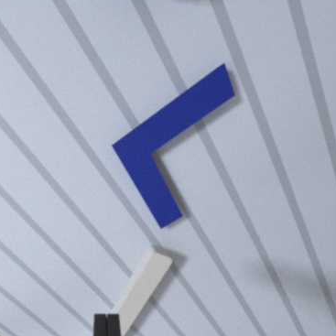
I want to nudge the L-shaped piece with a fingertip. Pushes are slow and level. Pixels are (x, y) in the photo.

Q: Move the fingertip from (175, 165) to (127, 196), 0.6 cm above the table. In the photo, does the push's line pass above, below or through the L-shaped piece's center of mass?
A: Below it

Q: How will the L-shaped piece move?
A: It slides, and turns clockwise by about 25° (seen from above).
